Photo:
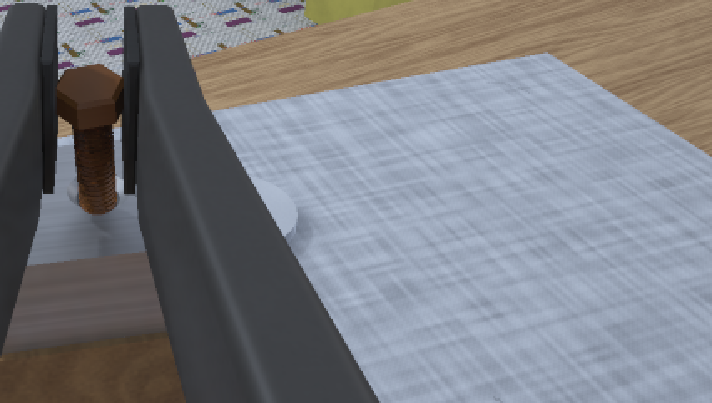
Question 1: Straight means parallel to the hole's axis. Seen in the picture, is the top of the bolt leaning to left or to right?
left
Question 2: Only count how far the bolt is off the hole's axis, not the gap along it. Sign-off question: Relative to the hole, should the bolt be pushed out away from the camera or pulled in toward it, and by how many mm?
Out away from the camera, 5.2 mm
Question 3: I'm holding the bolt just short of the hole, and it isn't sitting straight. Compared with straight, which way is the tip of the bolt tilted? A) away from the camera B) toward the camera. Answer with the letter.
A
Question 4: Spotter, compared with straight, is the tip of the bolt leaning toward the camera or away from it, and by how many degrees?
Away from the camera, 7°
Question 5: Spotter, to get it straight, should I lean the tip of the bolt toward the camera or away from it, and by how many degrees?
Toward the camera, 7°
